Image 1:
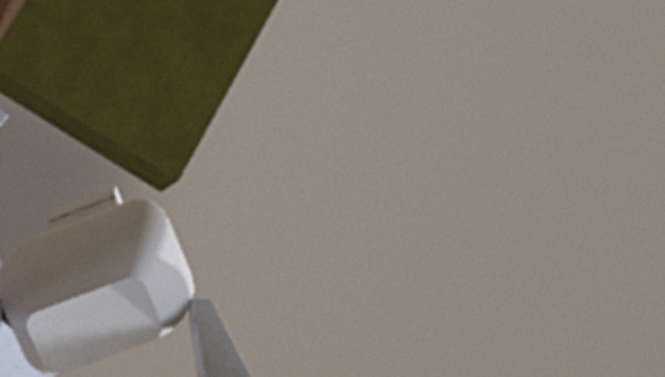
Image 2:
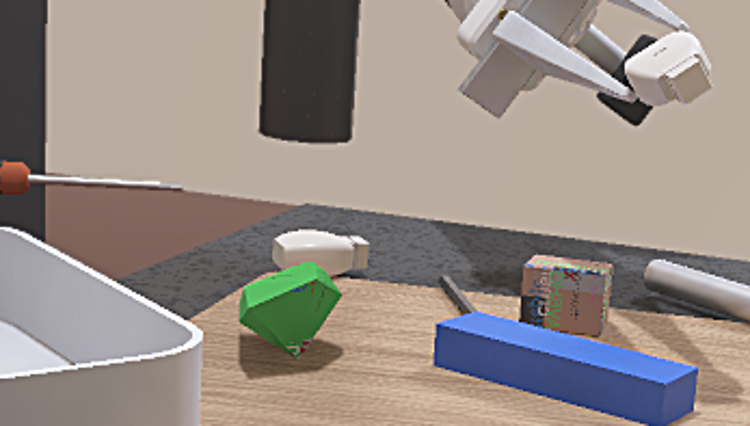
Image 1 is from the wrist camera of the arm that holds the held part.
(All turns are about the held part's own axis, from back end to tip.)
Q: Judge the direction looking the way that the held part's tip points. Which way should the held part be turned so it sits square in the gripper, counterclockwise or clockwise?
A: Clockwise
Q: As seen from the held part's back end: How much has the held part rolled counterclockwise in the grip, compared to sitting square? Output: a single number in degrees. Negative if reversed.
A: 22
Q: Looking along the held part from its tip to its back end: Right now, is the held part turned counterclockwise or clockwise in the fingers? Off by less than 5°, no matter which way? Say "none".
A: Clockwise
